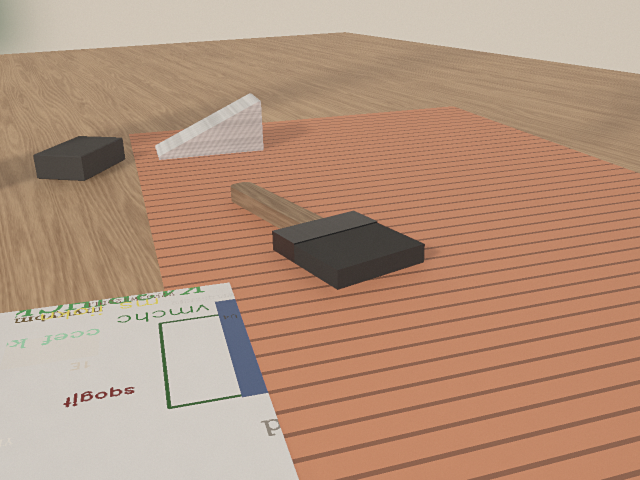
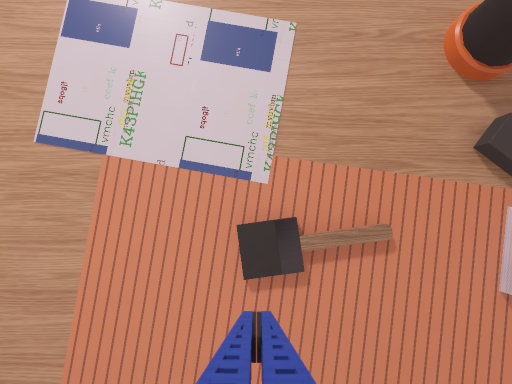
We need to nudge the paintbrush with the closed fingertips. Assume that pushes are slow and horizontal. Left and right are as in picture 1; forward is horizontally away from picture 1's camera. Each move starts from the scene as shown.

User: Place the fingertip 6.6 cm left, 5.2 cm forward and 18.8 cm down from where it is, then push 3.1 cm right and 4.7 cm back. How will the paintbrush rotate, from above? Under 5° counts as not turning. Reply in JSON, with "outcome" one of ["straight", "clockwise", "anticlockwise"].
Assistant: {"outcome": "anticlockwise"}

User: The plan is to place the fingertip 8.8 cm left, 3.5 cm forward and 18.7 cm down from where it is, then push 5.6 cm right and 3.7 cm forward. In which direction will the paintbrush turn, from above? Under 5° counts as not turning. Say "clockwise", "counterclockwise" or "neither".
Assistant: clockwise

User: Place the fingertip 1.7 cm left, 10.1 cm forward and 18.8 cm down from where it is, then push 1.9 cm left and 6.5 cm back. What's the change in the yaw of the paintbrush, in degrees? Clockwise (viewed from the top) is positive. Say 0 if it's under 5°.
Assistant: -14

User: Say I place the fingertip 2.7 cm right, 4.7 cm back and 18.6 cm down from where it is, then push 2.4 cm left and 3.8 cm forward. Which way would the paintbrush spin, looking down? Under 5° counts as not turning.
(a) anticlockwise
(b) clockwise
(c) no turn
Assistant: c

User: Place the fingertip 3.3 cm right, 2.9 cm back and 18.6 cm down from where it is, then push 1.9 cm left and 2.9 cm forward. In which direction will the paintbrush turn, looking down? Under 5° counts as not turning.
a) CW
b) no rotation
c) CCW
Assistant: b

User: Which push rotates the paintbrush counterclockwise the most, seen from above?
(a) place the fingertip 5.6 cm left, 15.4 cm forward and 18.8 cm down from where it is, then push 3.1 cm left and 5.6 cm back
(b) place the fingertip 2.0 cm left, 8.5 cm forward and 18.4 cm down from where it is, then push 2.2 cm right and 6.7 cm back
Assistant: (a)

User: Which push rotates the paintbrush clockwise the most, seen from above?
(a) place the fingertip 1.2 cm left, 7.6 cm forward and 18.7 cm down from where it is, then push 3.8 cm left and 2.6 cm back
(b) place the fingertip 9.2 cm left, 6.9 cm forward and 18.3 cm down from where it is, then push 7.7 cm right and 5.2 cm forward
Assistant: (b)
